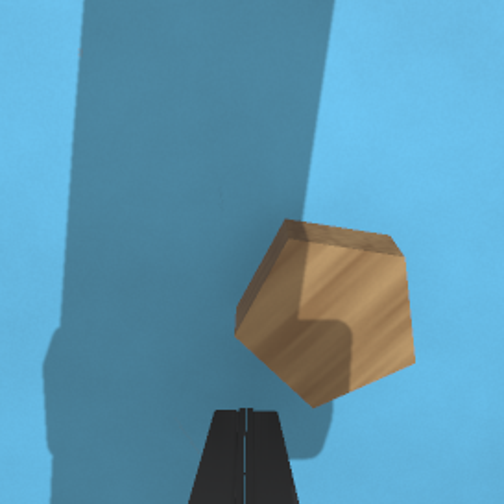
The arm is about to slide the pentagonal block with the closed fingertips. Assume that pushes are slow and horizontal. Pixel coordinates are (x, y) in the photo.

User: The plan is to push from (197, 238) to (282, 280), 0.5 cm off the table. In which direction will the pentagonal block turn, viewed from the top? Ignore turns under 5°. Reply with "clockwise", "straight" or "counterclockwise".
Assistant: straight
